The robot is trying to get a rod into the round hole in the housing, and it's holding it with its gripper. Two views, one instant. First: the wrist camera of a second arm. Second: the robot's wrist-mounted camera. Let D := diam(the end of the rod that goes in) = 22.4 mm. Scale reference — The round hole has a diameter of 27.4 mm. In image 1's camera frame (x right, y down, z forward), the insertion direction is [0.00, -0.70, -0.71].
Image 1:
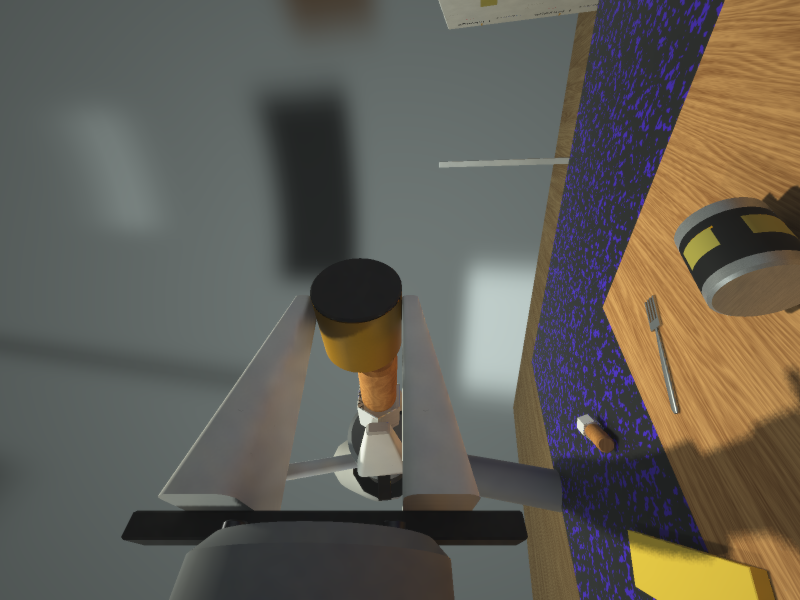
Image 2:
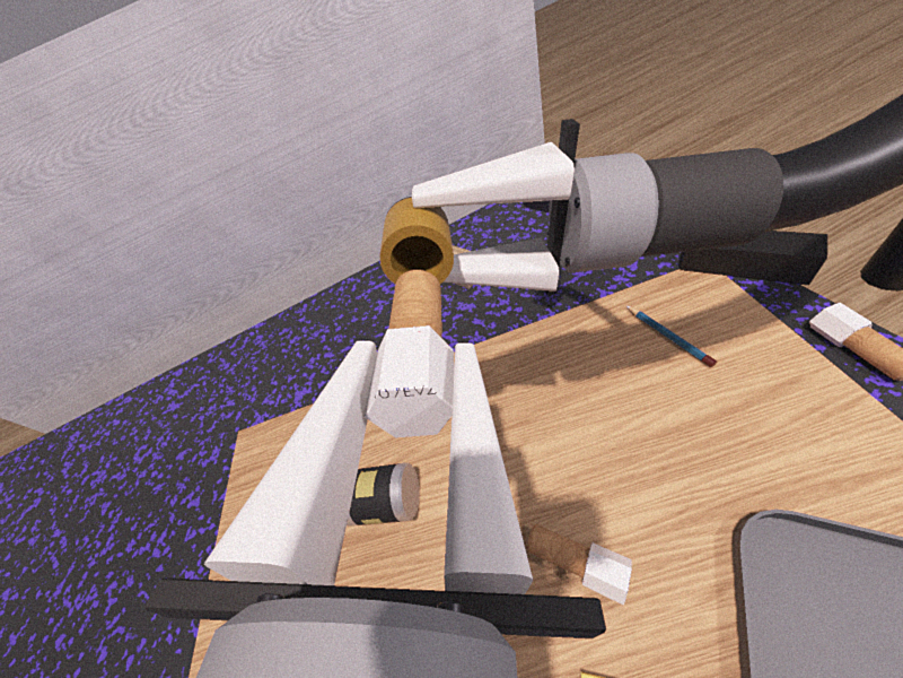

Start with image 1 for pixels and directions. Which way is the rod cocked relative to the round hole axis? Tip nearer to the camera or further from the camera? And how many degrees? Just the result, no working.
3° nearer

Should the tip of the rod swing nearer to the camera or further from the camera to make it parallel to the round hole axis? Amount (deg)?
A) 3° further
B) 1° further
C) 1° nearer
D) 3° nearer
A

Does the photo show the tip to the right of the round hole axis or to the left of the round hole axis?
right

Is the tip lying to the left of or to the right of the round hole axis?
right

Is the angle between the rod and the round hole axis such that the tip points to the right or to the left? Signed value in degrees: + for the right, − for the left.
+1
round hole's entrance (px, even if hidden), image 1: (363, 339)
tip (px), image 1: (376, 357)
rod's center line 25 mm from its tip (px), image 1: (378, 379)
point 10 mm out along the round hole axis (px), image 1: (365, 351)
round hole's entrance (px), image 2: (417, 260)
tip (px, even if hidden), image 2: (418, 287)
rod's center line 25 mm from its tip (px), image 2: (416, 319)
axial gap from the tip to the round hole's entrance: 16.2 mm
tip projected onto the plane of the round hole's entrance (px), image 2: (417, 270)
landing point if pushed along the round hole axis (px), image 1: (375, 338)

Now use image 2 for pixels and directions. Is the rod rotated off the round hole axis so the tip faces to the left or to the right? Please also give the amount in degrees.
3° right

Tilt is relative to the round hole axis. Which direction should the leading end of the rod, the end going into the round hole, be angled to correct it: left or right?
left
